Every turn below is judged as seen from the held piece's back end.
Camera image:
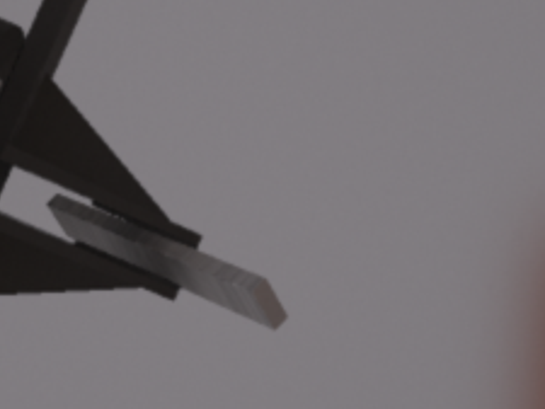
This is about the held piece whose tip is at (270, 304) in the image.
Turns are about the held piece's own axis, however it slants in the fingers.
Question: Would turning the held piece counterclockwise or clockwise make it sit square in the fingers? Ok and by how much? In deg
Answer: Clockwise, 28 degrees
